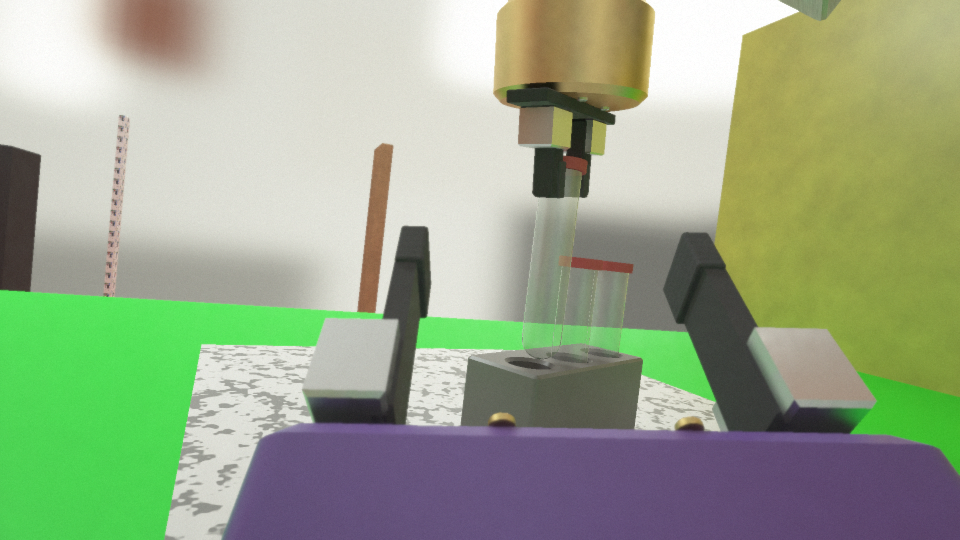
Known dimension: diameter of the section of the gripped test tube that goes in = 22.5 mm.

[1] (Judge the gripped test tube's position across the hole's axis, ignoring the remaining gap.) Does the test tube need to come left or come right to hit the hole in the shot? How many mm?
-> Left, 5.0 mm

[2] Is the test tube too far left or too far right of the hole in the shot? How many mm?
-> Right, 5.0 mm
